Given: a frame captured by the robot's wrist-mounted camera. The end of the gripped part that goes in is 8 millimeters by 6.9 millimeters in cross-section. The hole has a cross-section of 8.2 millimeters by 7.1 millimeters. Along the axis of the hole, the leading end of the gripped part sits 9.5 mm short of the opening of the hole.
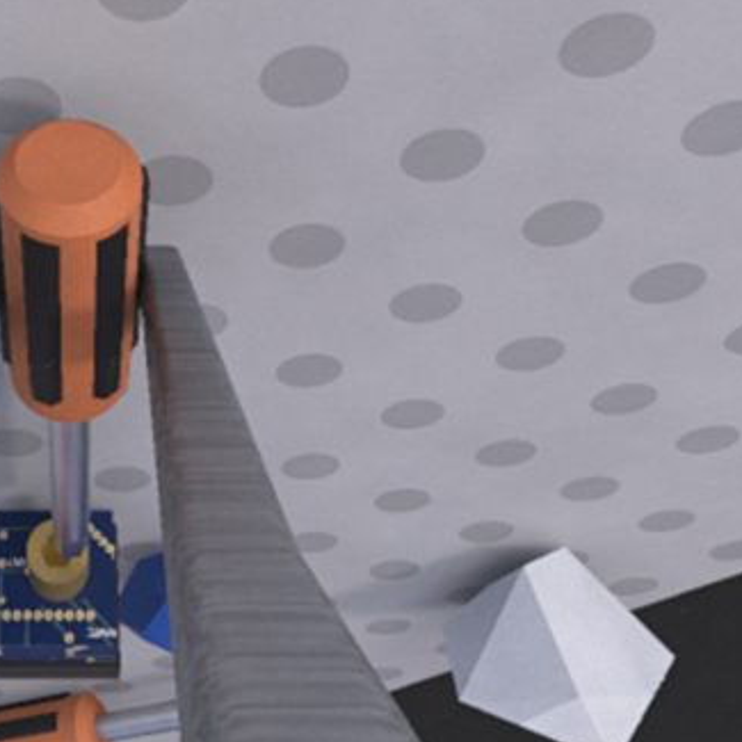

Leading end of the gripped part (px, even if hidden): (71, 541)
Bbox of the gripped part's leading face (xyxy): [56, 527, 85, 556]
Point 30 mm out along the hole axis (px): (55, 493)
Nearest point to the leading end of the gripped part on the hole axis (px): (57, 533)
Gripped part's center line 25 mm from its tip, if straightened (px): (70, 492)
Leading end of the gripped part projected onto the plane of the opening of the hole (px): (71, 558)
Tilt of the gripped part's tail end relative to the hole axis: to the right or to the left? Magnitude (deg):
0 degrees
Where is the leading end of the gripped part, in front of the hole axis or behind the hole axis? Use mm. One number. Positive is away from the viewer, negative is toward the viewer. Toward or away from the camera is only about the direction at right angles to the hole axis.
-1.8
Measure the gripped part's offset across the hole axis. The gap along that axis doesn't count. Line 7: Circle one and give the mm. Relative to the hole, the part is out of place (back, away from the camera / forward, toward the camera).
Forward, toward the camera, 1.8 mm
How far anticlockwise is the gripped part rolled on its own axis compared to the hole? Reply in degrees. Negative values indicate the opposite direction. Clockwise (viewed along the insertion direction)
0
